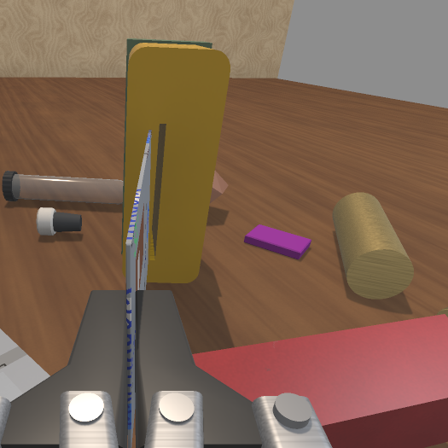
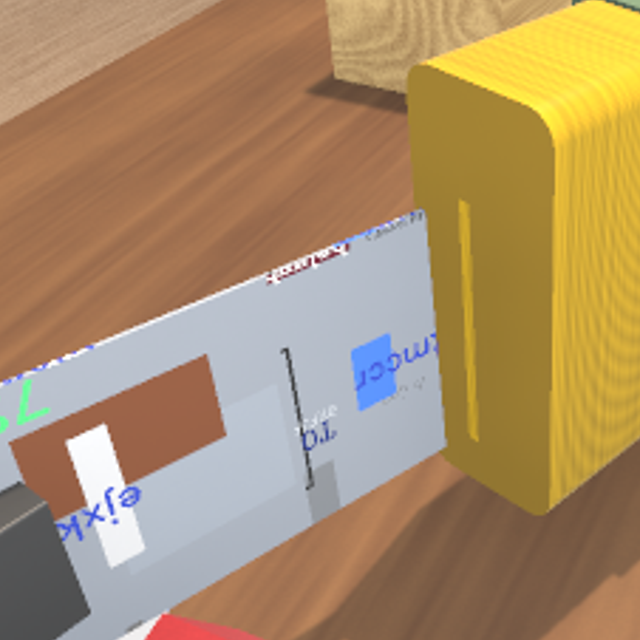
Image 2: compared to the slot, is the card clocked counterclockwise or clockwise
counterclockwise

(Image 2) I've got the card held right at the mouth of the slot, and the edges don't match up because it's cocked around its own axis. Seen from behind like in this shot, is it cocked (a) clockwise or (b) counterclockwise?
b

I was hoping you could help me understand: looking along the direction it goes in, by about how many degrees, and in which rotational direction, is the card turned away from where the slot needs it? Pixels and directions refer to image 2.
2.1° counterclockwise

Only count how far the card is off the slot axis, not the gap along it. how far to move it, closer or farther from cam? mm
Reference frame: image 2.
closer, 2.9 mm

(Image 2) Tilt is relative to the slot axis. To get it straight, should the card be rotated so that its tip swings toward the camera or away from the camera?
Away from the camera

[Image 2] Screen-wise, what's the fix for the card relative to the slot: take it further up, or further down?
Take it further down on the screen.

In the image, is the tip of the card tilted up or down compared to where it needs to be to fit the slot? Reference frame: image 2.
down

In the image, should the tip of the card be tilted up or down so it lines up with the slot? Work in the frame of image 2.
up

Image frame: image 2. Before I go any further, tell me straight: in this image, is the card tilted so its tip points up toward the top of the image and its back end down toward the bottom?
No
